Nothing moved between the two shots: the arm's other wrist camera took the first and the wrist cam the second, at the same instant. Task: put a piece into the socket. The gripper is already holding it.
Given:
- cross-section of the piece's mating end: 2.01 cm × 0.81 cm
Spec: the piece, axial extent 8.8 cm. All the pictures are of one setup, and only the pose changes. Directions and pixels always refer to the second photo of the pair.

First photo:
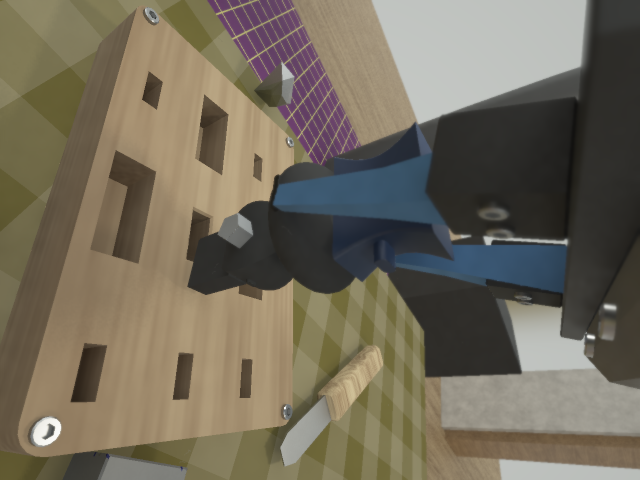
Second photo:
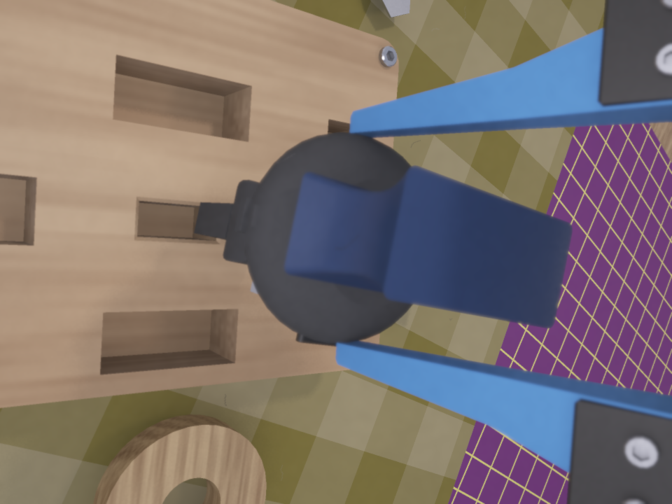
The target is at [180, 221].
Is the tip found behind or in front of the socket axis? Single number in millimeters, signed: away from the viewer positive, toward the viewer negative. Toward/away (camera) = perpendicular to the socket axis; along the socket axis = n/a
13
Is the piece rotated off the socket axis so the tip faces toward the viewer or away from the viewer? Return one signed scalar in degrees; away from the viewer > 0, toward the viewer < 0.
2
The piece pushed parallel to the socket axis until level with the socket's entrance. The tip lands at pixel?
[227, 225]

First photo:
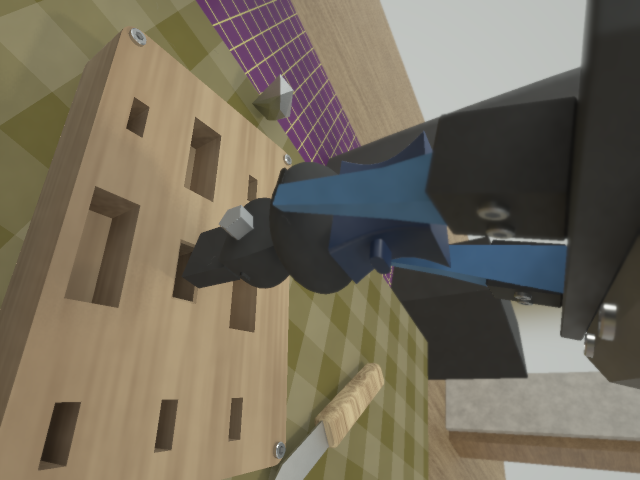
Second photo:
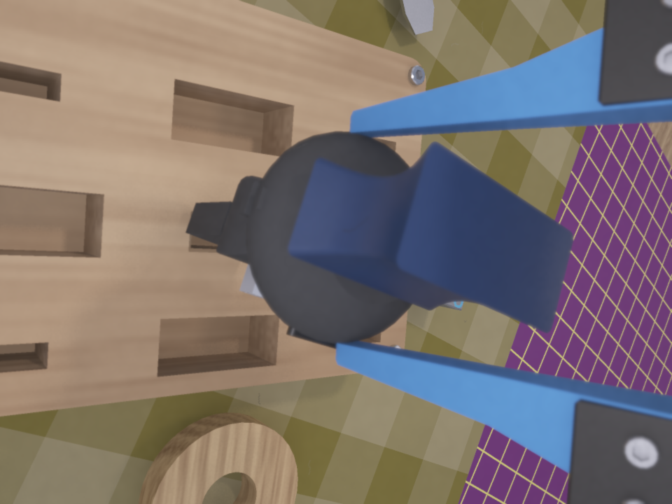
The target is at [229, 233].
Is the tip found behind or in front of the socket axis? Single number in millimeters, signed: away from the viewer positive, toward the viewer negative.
-4
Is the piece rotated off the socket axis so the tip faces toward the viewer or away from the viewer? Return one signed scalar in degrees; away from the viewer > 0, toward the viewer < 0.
0
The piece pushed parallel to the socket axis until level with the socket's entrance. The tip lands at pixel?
[216, 230]

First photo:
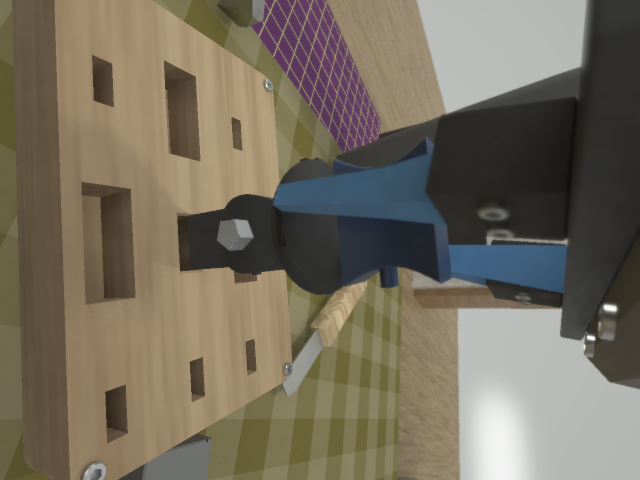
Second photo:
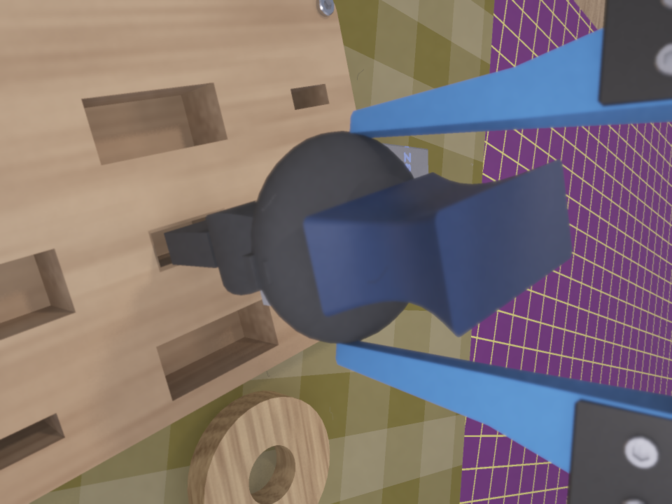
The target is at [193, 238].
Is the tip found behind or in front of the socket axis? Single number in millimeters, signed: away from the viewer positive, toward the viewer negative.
0
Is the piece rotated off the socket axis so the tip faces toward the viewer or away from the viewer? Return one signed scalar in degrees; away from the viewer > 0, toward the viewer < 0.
0
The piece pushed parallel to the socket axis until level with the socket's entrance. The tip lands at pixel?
[194, 237]
